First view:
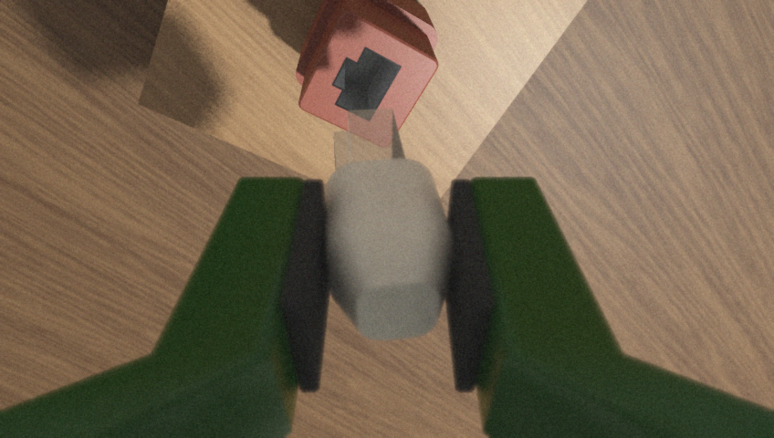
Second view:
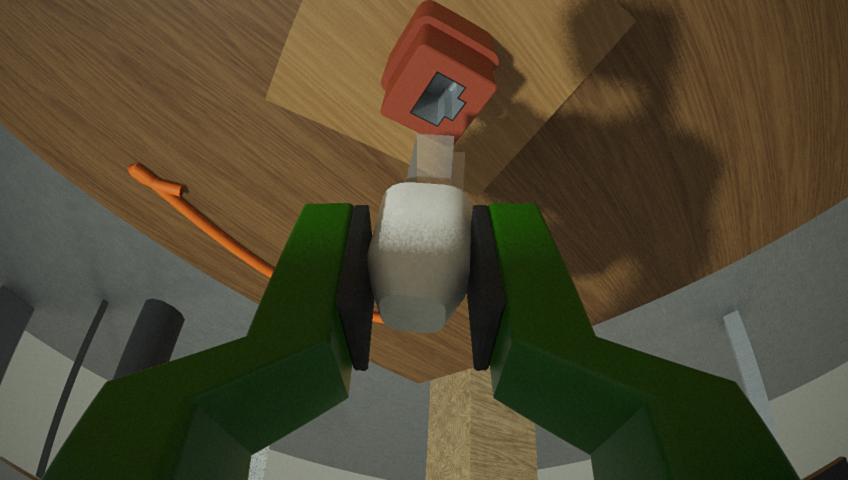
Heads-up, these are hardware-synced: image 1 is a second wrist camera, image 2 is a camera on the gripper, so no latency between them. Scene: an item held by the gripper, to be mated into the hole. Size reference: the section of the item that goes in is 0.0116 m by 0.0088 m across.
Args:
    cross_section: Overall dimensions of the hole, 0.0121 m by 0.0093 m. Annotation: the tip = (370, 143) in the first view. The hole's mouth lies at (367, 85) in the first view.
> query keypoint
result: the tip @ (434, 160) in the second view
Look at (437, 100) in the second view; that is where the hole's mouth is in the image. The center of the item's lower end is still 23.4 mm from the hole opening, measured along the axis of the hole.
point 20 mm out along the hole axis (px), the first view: (370, 133)
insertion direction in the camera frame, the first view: [-0.05, -0.59, 0.81]
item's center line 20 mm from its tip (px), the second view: (423, 238)
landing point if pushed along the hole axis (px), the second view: (437, 100)
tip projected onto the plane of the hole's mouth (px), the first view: (367, 85)

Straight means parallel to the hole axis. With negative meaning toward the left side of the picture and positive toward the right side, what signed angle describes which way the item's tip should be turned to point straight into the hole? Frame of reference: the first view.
+3°

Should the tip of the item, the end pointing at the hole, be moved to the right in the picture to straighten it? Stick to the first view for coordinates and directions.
Yes

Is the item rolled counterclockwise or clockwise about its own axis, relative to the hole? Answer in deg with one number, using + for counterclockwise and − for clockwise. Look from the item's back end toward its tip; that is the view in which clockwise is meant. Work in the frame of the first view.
30

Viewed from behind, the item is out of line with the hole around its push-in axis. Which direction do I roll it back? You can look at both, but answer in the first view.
Clockwise

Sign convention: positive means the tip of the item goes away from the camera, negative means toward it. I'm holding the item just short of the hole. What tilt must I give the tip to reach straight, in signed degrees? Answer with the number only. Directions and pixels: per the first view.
2

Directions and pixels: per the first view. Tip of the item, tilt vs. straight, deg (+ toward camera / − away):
2°
